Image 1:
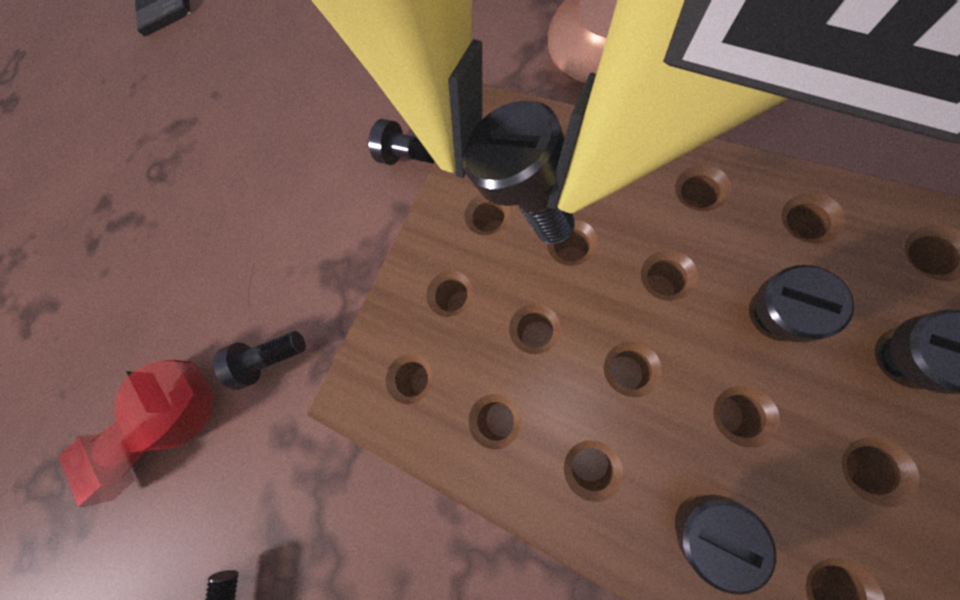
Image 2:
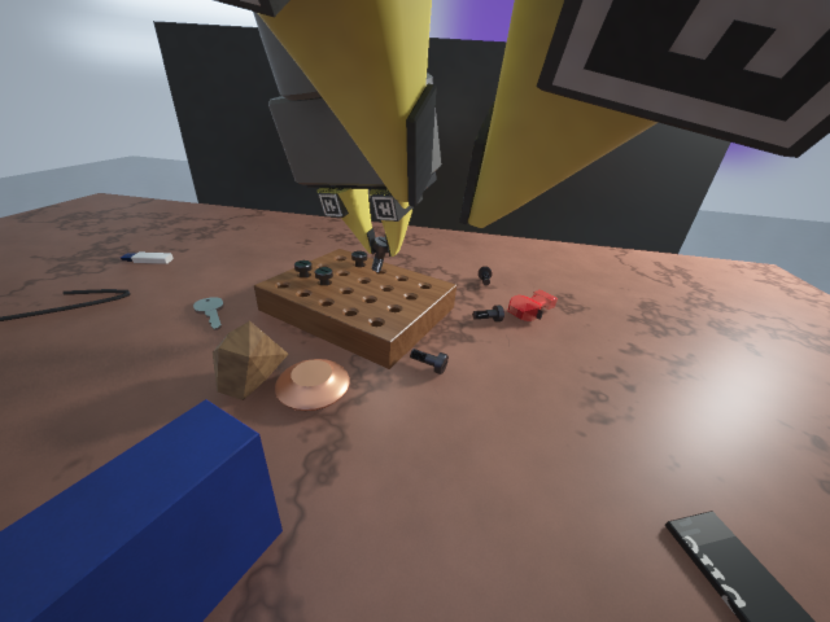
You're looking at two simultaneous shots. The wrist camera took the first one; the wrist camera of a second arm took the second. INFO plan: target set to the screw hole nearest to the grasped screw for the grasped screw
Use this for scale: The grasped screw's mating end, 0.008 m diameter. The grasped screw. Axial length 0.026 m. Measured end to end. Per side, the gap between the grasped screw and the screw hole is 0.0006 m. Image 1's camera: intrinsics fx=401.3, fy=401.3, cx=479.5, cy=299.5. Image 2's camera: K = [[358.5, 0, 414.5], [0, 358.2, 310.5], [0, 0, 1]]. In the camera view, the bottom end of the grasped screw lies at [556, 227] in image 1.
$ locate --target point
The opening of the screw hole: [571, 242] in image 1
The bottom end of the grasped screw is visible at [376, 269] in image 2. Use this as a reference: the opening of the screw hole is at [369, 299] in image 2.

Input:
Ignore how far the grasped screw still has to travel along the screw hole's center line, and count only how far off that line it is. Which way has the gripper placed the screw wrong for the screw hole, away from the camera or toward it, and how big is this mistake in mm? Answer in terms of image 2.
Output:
Away from the camera, 6 mm.
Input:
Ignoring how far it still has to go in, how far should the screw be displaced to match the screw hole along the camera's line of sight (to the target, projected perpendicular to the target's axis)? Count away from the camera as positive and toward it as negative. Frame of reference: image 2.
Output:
-6 mm
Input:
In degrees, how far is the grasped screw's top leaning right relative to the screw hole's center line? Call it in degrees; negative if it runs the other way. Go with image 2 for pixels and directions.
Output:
13
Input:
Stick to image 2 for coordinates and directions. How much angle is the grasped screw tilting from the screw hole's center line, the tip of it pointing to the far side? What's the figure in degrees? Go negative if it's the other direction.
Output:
9
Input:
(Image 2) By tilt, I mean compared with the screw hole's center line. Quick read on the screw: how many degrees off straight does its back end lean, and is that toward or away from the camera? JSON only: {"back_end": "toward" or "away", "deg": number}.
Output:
{"back_end": "toward", "deg": 9}
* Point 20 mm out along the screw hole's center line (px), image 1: [573, 205]
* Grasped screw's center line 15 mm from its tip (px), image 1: [531, 183]
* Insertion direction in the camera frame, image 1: [0.20, 0.25, 0.95]
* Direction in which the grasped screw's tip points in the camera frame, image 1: [0.43, 0.33, 0.84]
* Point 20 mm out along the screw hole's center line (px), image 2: [369, 277]
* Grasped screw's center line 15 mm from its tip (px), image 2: [380, 253]
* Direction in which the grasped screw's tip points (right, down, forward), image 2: [-0.29, 0.74, 0.61]
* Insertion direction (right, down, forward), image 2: [-0.06, 0.85, 0.52]
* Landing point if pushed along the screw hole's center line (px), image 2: [375, 295]
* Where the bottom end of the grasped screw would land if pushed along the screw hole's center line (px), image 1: [558, 267]
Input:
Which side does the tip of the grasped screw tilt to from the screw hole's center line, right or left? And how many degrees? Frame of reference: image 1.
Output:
14 degrees right
